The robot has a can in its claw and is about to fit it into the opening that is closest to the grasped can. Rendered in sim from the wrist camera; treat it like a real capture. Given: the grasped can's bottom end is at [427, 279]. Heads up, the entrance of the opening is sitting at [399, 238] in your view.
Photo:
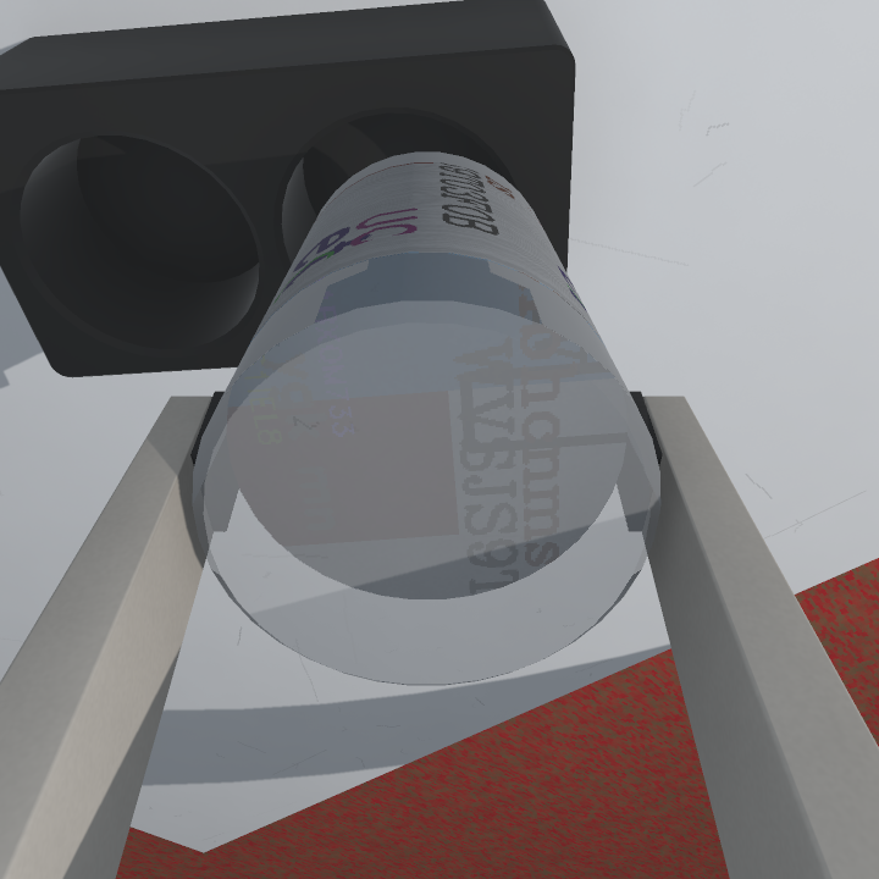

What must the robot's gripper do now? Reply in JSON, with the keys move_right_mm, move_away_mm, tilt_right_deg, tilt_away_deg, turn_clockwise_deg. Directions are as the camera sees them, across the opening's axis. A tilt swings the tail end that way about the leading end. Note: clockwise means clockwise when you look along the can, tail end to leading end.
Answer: {"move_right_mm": -8.3, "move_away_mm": -0.1, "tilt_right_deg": 0, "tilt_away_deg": 11, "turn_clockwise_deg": 0}
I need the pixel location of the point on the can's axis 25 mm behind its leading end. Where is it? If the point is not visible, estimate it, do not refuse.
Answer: [427, 313]
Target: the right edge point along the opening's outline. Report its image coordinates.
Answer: [516, 246]
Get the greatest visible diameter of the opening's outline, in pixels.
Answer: 238
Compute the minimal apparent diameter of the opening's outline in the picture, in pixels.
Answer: 220
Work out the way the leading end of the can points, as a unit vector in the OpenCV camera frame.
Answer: [-0.01, -0.50, 0.87]
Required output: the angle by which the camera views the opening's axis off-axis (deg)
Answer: 25.8
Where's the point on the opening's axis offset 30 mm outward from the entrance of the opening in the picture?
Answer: [394, 291]
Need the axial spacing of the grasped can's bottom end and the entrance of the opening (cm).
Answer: 2.27
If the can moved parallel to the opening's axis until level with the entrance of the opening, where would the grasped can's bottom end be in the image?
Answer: [428, 240]
